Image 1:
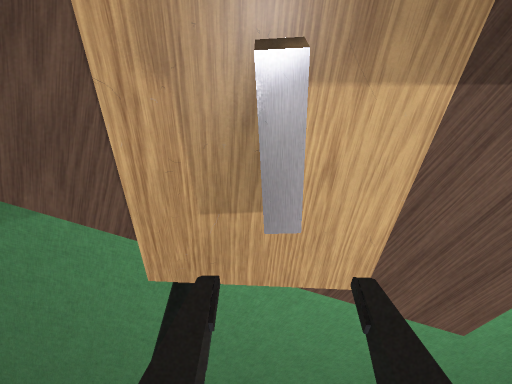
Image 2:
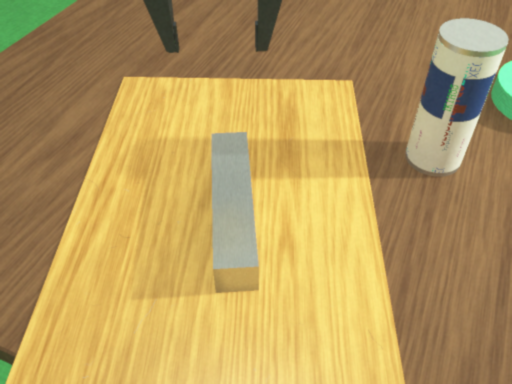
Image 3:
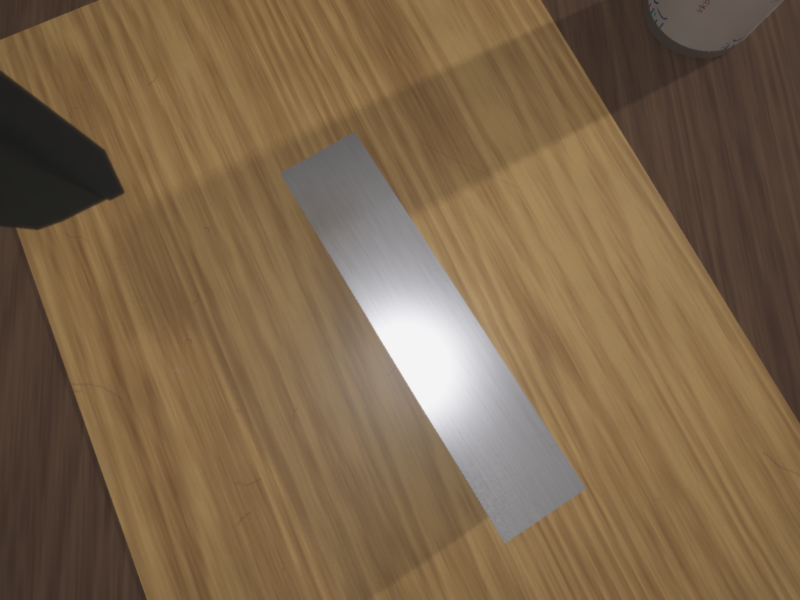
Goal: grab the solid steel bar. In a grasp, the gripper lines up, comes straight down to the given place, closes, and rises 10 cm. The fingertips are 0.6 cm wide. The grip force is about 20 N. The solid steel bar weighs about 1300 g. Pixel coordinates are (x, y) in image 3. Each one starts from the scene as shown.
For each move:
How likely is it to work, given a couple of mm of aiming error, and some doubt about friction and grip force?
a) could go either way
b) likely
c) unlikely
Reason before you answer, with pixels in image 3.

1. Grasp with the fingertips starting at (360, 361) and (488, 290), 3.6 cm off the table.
Way in: clear.
Between the pads: nothing. They close 0.4 cm short of it.
Answer: c

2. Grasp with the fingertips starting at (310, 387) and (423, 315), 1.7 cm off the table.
Way in: a finger hits the solid steel bar at (424, 302).
Answer: c

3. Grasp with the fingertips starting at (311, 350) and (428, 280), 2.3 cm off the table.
Way in: a finger hits the solid steel bar at (429, 268).
Answer: c
